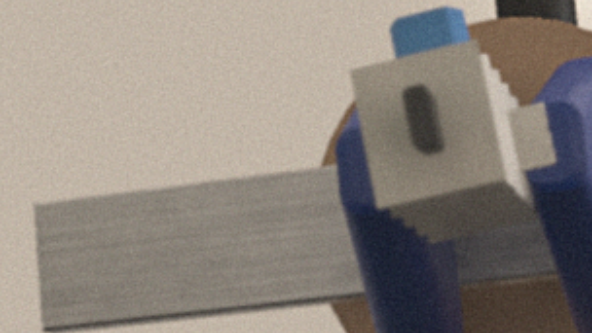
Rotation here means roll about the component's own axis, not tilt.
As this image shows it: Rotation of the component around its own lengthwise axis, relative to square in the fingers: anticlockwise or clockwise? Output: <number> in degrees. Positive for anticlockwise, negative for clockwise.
6
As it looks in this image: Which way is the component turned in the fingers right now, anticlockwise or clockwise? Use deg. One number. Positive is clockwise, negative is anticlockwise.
-6
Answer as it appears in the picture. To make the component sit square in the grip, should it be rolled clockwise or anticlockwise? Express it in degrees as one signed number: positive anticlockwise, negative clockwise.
-6
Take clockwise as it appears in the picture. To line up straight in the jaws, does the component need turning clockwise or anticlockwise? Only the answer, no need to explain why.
Clockwise
